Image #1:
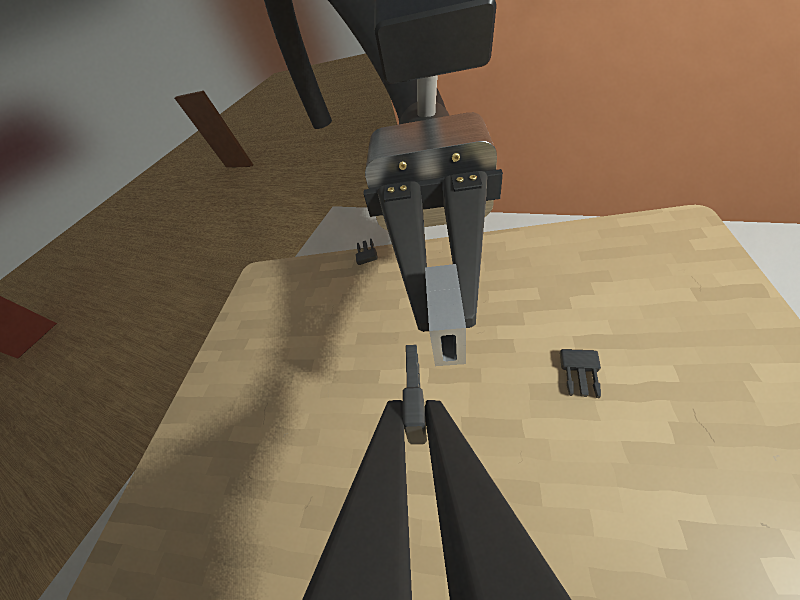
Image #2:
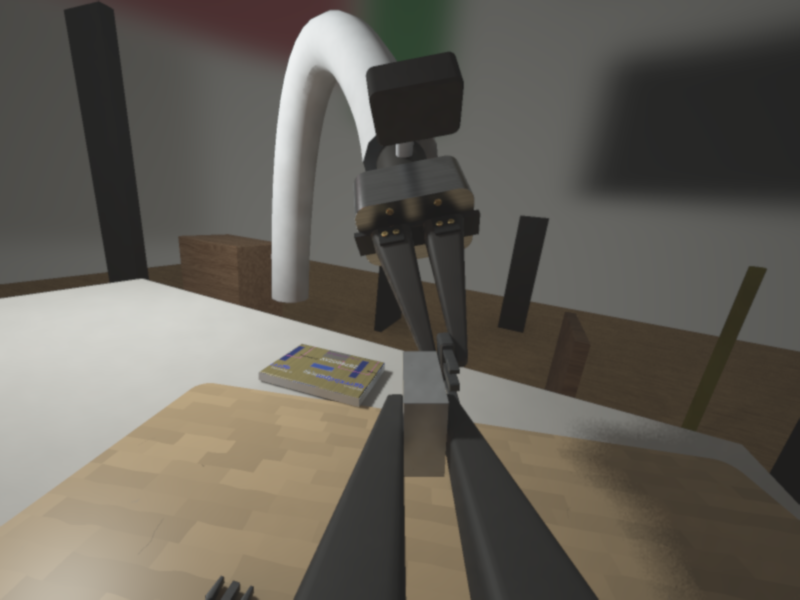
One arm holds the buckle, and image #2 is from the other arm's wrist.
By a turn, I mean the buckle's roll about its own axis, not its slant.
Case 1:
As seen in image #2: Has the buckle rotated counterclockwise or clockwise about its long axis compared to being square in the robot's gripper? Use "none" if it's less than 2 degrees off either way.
clockwise
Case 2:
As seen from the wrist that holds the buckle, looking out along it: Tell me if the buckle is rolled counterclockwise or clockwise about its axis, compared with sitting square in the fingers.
counterclockwise
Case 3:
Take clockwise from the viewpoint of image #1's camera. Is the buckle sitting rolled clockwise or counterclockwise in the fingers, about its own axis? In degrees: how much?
counterclockwise, 7 degrees
